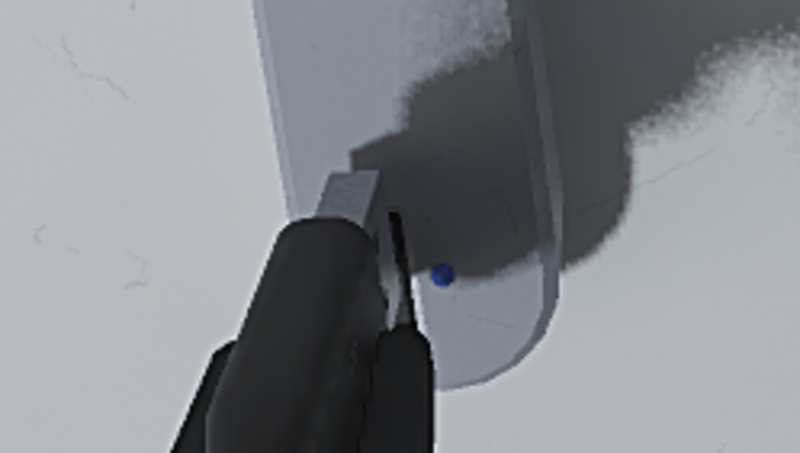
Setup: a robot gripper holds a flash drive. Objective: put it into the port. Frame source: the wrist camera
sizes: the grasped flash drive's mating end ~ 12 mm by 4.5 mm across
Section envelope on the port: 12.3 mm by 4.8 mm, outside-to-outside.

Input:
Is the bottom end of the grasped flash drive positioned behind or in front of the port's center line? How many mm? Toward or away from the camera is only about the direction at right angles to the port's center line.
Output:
4.9 mm in front

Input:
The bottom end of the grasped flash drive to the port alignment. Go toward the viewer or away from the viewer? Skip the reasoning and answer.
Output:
away

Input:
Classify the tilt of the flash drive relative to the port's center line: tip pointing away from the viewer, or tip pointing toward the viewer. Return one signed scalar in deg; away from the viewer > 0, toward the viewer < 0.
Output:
-2

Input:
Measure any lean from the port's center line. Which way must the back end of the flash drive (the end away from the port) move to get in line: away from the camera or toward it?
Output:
Toward it

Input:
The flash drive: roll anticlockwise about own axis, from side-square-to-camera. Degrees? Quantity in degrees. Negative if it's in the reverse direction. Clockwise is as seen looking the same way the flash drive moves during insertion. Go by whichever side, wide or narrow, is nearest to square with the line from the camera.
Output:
23
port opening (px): [382, 278]
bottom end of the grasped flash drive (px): [365, 234]
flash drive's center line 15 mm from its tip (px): [330, 347]
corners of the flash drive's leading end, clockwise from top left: [328, 171], [381, 167], [401, 296], [349, 299]
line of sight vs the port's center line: 33°
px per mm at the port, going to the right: 11.8
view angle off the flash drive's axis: 34°
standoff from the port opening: 2.1 mm
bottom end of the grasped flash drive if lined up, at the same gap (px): [379, 293]
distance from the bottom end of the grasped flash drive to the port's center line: 5.5 mm
